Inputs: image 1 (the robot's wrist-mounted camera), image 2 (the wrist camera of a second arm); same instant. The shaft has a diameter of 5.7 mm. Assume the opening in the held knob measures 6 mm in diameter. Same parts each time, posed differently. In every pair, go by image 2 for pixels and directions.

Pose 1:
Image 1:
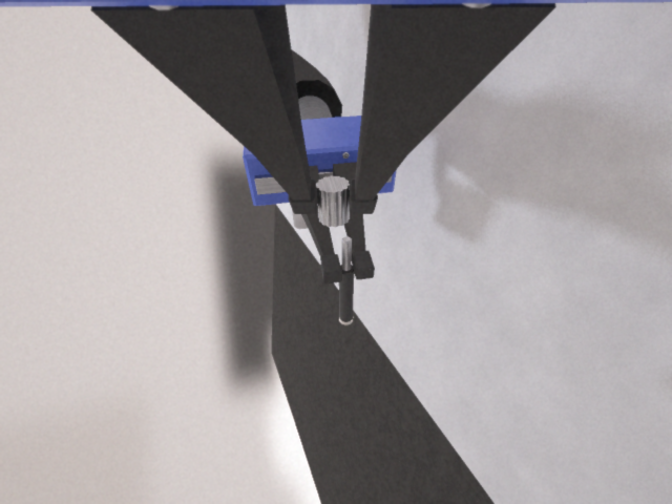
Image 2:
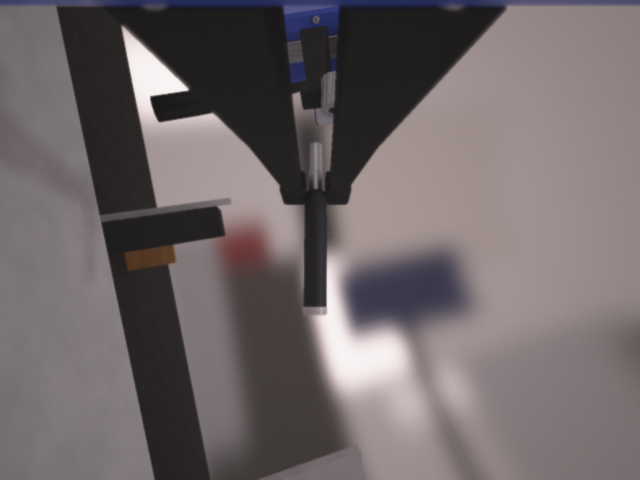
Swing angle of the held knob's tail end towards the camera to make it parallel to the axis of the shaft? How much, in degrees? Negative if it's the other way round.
-1

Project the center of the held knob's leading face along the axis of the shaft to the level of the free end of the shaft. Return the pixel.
(334, 160)

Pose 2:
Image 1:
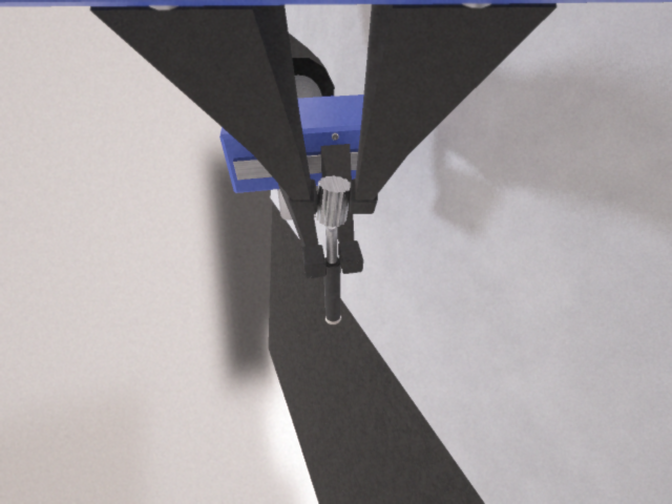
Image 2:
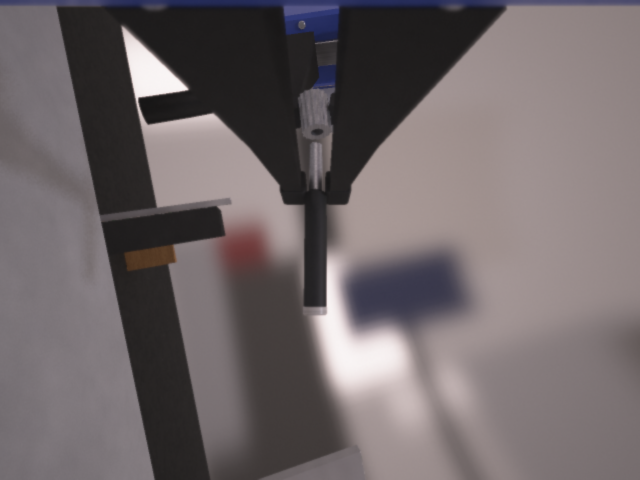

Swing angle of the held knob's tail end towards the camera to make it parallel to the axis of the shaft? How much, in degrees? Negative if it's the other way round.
-1

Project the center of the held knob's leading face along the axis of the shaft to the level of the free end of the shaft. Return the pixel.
(317, 147)

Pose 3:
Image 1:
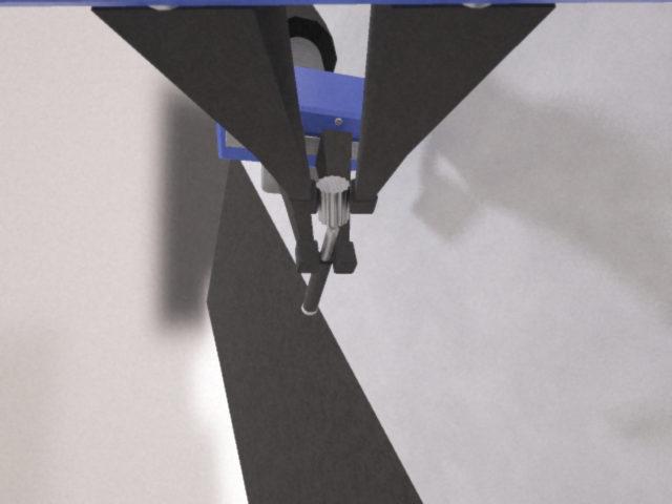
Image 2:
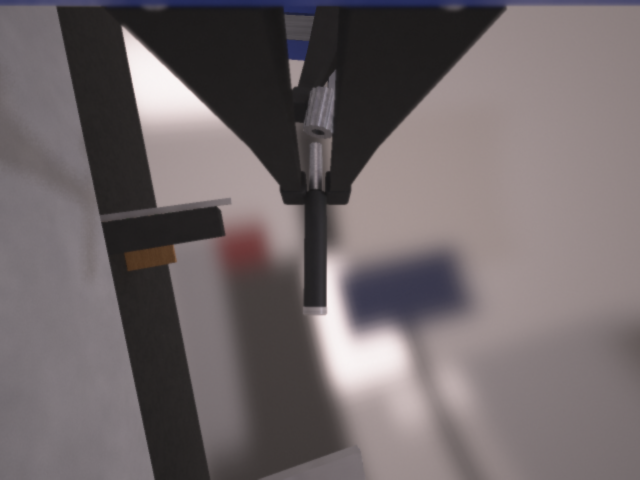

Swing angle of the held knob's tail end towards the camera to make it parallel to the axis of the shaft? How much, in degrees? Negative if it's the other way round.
-8

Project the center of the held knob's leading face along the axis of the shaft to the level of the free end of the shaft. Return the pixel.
(318, 143)

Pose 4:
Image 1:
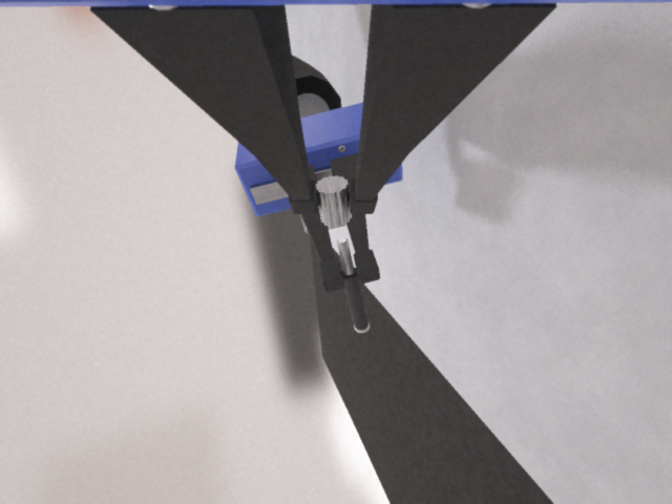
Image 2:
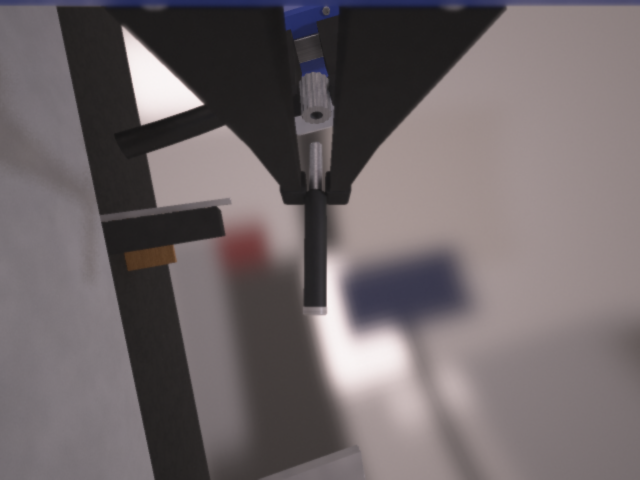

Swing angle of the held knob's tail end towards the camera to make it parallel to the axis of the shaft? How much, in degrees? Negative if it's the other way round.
1

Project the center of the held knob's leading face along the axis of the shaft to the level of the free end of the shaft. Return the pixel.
(316, 146)

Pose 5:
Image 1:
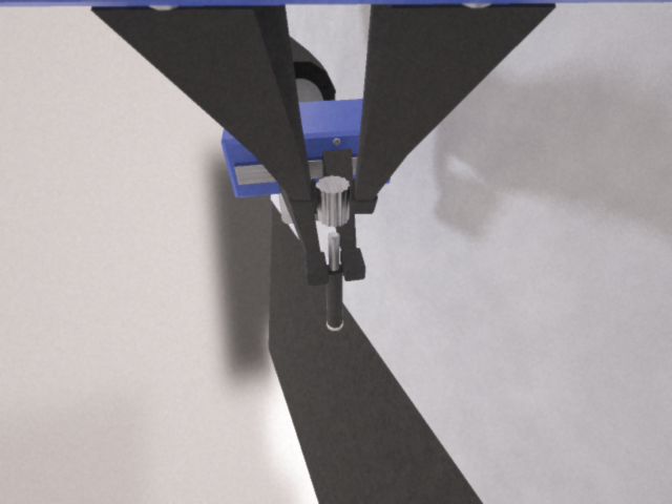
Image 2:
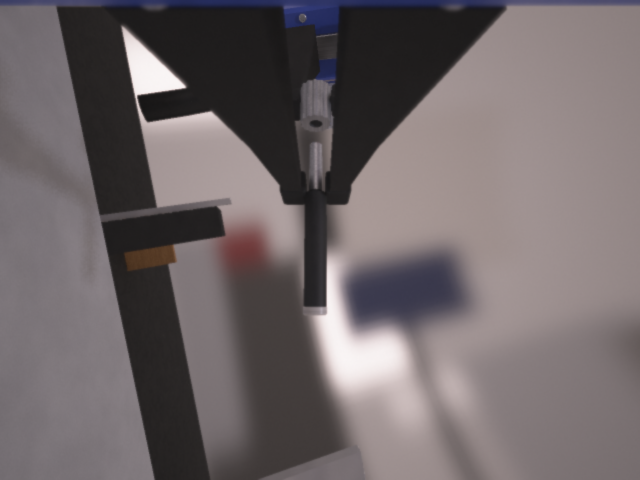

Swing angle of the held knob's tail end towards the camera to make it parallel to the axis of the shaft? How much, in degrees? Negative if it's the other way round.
0

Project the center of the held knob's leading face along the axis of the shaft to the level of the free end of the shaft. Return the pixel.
(315, 144)
